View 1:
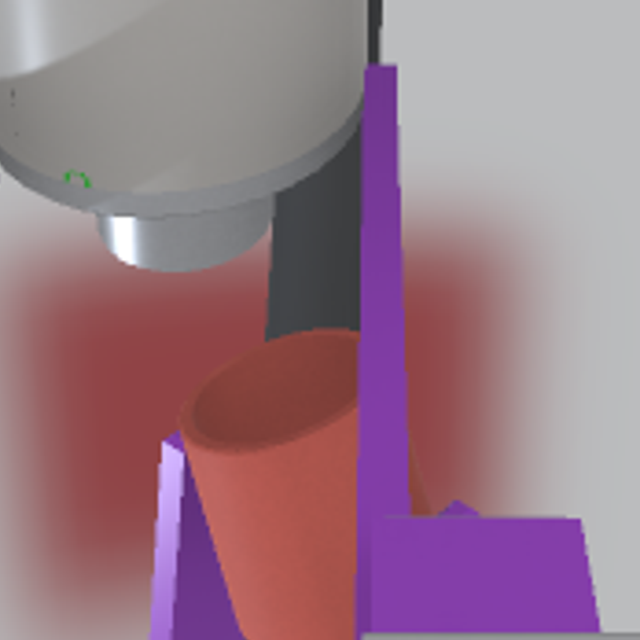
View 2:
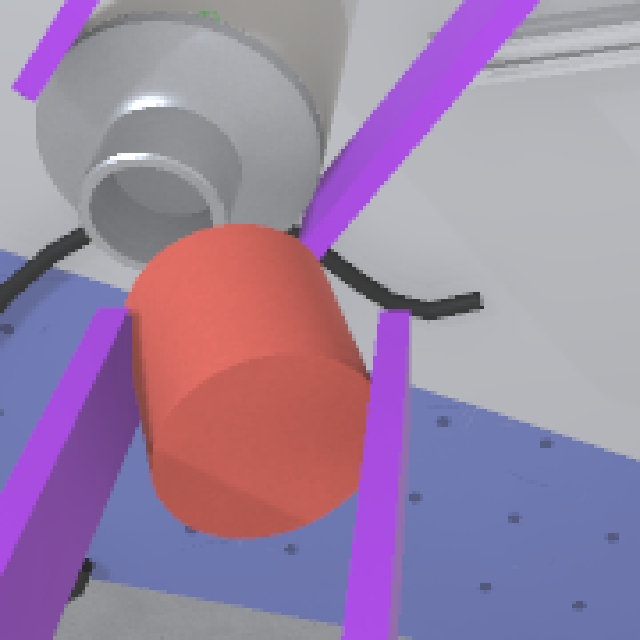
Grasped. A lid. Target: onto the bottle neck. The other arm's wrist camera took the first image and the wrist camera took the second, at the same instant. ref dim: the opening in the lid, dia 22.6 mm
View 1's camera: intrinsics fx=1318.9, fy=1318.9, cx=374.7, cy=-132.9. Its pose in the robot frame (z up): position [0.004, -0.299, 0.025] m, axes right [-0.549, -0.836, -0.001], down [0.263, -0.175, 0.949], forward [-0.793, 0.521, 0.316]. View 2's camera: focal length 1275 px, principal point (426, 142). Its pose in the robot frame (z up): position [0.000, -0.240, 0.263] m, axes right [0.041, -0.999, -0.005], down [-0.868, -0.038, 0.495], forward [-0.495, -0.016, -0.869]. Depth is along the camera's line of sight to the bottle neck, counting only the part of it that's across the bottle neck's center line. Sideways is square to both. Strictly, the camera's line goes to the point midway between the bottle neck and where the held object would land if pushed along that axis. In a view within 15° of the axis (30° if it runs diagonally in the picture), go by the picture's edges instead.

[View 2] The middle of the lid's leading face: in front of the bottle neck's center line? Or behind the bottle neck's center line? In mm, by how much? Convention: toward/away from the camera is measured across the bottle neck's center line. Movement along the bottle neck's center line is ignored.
5.0 mm in front
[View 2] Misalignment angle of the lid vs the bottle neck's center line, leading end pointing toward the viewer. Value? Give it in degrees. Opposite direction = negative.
-11.6
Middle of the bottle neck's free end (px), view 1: (186, 214)
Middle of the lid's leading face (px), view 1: (283, 385)
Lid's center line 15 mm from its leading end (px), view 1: (316, 498)
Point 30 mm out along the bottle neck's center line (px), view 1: (199, 402)
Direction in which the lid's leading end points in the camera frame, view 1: [-0.25, -0.96, -0.13]
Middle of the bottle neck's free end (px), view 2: (151, 216)
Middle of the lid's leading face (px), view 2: (228, 310)
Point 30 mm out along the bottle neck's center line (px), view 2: (91, 369)
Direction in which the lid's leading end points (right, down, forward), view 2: [-0.31, -0.47, 0.82]
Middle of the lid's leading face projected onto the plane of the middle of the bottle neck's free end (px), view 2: (253, 220)
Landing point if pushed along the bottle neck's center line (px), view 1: (278, 262)
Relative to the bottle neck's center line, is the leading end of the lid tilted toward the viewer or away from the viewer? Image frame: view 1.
Away
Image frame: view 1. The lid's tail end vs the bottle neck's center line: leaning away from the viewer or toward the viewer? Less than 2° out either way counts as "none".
Toward
